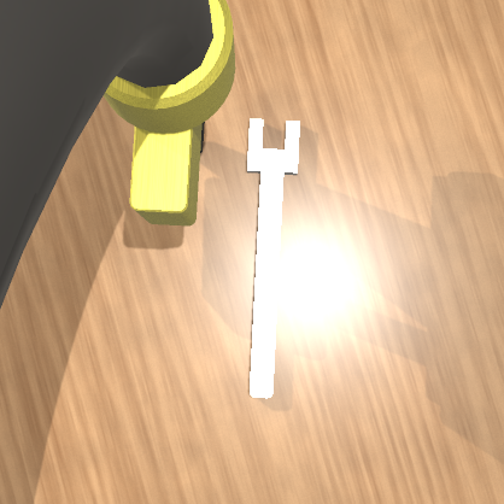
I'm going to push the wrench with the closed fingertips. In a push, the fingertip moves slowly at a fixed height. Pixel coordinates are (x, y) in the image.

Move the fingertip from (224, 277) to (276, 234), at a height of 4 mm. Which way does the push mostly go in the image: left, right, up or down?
right

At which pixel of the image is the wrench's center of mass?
(268, 244)

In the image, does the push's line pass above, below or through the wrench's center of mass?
Through it

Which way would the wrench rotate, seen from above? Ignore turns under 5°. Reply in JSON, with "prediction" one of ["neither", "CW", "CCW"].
{"prediction": "neither"}
